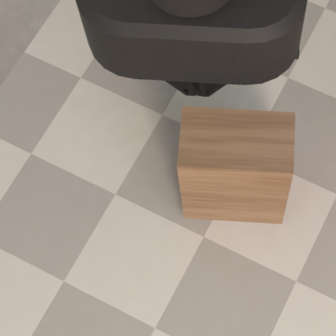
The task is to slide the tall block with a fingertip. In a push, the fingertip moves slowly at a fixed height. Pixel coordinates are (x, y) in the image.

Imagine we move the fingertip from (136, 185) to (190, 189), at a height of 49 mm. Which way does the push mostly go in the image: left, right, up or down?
right

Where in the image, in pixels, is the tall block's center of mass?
(235, 169)

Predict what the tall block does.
It slides, and turns counterclockwise by about 20° (seen from above).
